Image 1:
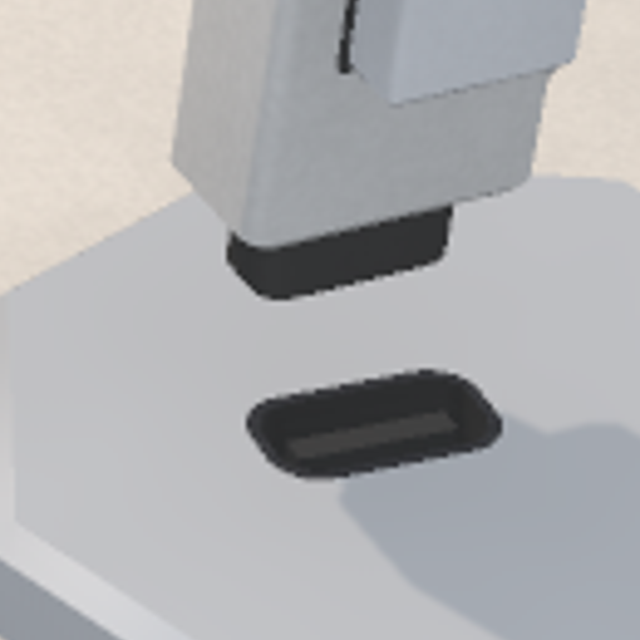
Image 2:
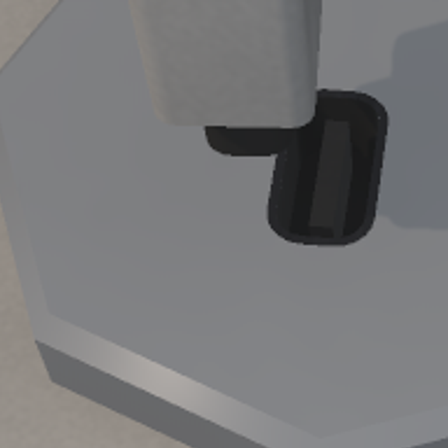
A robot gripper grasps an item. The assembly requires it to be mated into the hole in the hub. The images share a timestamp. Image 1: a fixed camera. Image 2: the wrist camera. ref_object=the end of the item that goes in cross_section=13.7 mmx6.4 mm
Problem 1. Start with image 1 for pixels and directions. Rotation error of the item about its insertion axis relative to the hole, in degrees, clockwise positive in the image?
-4
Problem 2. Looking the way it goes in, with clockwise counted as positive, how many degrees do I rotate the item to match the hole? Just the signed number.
+4
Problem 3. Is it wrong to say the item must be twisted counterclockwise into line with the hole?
Yes
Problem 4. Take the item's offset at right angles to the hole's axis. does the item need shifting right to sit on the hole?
yes
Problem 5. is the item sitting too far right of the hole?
no
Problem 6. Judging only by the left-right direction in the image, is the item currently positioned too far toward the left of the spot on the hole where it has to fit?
Yes
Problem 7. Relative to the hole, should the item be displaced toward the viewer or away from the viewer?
Toward the viewer
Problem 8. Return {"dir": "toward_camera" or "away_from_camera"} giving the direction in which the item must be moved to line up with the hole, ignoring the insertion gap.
{"dir": "toward_camera"}
